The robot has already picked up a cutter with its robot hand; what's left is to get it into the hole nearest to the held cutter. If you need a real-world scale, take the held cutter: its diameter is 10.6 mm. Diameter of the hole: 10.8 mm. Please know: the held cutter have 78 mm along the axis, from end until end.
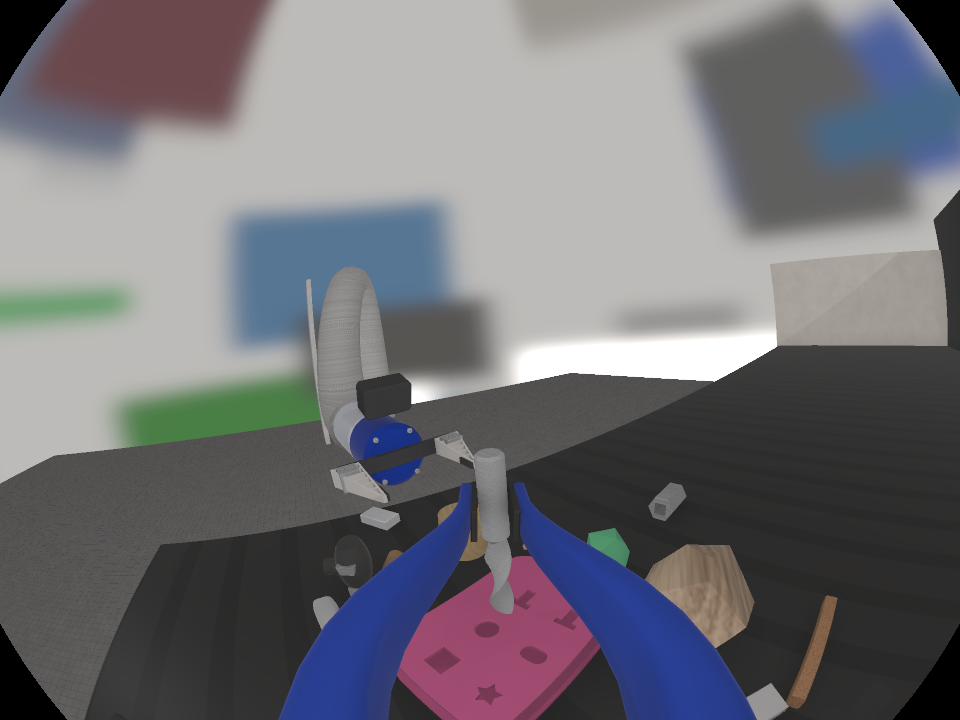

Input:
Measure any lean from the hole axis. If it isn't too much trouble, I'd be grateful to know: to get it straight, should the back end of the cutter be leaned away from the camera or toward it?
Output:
Away
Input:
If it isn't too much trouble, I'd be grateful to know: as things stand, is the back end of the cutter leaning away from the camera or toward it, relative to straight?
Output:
Toward
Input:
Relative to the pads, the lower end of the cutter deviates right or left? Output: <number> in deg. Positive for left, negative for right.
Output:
-5
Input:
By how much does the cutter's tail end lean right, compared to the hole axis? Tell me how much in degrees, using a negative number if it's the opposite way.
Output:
+1
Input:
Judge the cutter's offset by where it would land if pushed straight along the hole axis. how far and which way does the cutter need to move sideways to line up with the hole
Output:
7.8 mm left
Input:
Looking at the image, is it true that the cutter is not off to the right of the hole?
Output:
No
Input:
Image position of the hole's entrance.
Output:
(487, 628)
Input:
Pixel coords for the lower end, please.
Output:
(502, 608)
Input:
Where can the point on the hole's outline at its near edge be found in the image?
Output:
(488, 636)
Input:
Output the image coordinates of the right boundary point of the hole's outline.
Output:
(499, 627)
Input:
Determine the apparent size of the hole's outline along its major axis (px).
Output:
24 px
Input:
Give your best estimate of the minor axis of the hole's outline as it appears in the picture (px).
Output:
16 px
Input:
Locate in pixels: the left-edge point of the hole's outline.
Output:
(475, 629)
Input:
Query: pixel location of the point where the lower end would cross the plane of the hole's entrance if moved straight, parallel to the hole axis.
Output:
(503, 623)
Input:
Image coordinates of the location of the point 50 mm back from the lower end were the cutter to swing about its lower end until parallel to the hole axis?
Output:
(492, 518)
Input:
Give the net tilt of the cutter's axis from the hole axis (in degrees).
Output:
3°
